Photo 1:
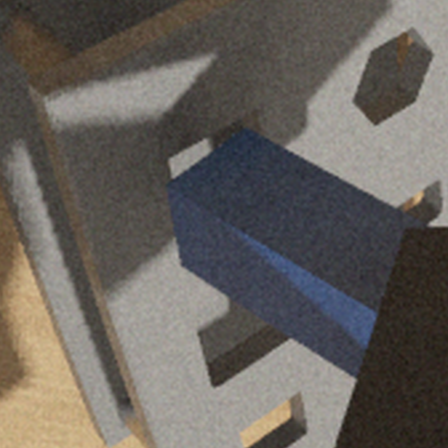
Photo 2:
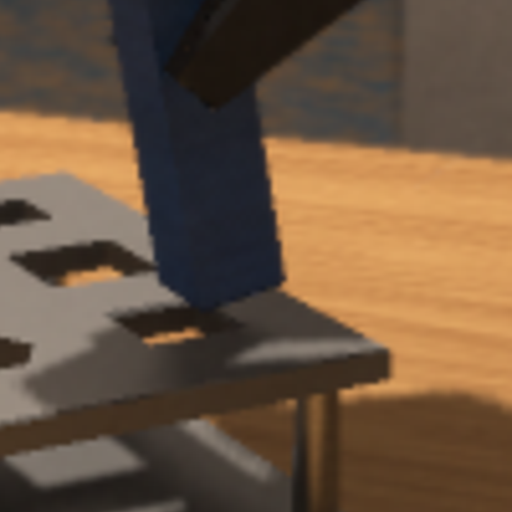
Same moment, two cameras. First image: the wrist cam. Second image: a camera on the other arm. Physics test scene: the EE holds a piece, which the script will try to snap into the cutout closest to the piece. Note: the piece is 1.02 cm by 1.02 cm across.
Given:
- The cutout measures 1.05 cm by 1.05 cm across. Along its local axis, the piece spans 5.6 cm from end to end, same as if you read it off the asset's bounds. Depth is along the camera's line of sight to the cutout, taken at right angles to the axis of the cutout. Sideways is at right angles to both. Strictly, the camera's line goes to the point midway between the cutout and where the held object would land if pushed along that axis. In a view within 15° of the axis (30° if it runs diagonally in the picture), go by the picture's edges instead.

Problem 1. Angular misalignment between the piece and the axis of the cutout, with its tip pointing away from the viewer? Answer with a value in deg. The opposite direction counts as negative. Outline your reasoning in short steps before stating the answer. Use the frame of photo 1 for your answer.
Tip at [208, 194]
10 mm back along its center line: [288, 242]
If it were straight, that would be at [273, 252]
The difference has a component of 5.8 px away from the viewer
At about 6.73 px/mm, that's 5.8 / 6.73 = 0.9 mm
Its tail end leans asin(0.9 / 10) = 5° that way, so its tip points toward the viewer
Final answer: -5
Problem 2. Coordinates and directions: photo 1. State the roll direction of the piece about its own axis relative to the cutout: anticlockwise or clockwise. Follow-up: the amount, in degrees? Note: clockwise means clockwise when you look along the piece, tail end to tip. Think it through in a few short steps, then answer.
Across its tip, its midline runs from [173, 220] to [242, 169]
Matched to the cutout, that would run from [173, 222] to [242, 167]
So it's rolled about 3° clockwise
Final answer: Clockwise, 3 deg
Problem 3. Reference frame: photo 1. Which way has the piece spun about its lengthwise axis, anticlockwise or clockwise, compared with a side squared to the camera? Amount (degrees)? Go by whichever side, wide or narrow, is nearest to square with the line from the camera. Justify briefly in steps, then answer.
Across its tip, its midline runs from [173, 220] to [242, 169]
Square to the camera, that would run from [183, 236] to [233, 152]
So it's rolled about 35° clockwise
Final answer: Clockwise, 35 deg
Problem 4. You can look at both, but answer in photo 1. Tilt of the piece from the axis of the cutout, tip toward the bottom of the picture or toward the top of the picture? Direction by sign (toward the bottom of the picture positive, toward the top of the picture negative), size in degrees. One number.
9
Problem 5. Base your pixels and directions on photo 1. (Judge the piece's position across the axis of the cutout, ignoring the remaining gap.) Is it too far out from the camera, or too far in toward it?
Too far in toward the camera, 4.6 mm.
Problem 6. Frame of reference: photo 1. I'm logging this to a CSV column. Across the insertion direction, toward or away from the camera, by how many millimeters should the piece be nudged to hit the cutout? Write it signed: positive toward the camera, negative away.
-4.6
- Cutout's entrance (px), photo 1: [224, 176]
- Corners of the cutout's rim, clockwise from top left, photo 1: [171, 162], [260, 112], [272, 189], [189, 239]
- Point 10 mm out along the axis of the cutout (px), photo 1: [286, 230]
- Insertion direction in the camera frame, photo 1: [-0.68, -0.43, 0.60]
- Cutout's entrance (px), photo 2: [174, 319]
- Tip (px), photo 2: [222, 286]
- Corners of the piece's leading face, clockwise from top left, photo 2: [166, 287], [241, 262], [280, 285], [203, 312]
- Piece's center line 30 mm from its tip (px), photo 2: [176, 17]
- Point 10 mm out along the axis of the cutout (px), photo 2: [174, 230]
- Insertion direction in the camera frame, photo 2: [0.01, 0.98, 0.22]
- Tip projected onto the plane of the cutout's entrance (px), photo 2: [222, 322]
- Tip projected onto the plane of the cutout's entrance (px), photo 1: [185, 173]
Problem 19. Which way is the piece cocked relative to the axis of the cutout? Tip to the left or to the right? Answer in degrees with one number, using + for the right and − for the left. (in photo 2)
9
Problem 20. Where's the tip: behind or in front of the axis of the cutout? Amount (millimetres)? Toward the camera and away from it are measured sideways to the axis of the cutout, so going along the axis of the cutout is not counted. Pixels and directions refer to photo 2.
In front, 0.8 mm
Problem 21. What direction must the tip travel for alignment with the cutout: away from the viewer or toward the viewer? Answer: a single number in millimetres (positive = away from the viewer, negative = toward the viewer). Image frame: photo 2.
0.8
